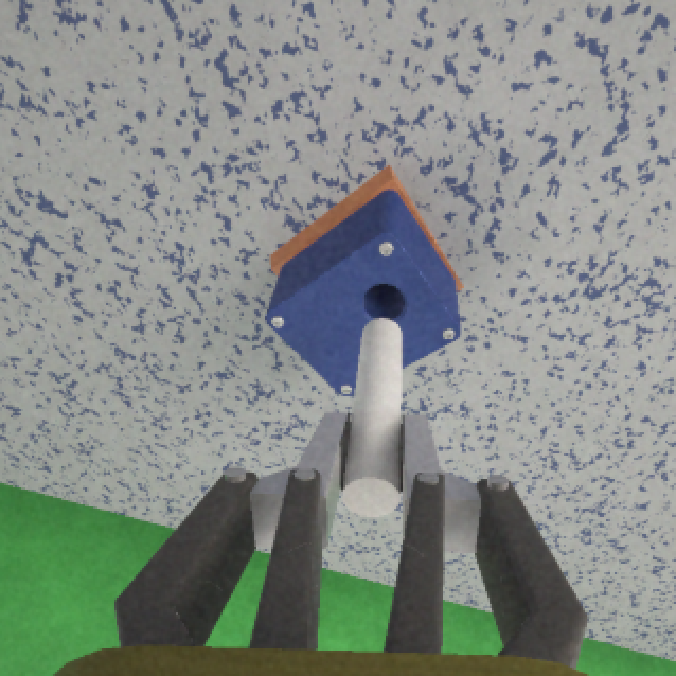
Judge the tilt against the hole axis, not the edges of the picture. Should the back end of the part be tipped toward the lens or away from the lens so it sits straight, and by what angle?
Away from the lens, 6.3°

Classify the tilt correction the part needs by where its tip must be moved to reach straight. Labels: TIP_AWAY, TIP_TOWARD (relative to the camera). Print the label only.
TIP_TOWARD
